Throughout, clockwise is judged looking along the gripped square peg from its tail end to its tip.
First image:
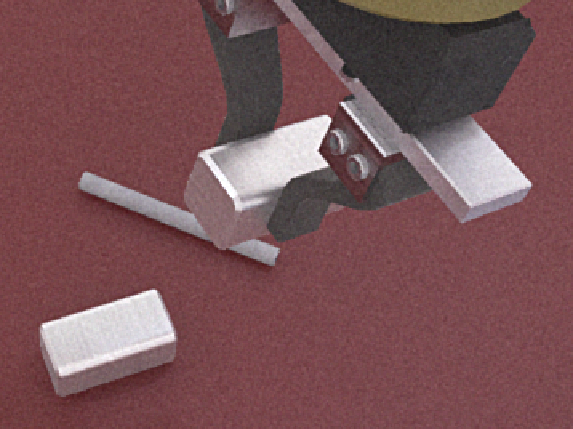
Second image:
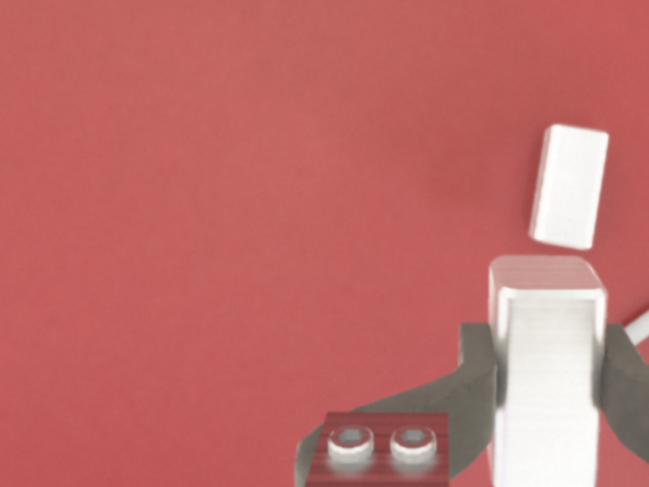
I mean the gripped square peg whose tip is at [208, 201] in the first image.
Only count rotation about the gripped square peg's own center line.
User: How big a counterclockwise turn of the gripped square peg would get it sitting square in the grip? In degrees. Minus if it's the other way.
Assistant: 0
